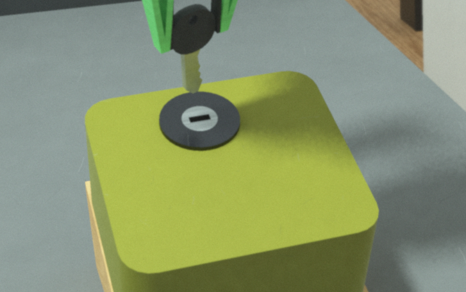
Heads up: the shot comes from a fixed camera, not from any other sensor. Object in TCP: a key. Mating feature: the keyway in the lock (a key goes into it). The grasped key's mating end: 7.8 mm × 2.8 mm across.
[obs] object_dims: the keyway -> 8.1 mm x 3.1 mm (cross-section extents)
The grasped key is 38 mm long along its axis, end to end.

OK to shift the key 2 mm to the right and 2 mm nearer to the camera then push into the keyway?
No. Tilt the key's rear end 3° to the right, pivoting on its tip. Turn it 17° clockwise, as seen from its rear end. Then make that move, and push it straight in.
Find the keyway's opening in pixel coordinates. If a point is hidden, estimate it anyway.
[199, 118]
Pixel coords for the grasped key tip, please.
[193, 90]
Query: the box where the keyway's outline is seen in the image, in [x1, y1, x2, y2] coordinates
[188, 114, 210, 122]
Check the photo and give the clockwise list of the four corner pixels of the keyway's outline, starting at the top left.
[188, 117], [208, 114], [210, 119], [190, 122]
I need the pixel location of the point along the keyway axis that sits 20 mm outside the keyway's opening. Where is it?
[200, 78]
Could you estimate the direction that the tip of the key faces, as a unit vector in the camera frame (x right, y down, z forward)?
[0.00, 0.72, 0.69]
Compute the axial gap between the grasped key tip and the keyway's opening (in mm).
12 mm
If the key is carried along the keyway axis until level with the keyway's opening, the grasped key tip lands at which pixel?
[193, 114]
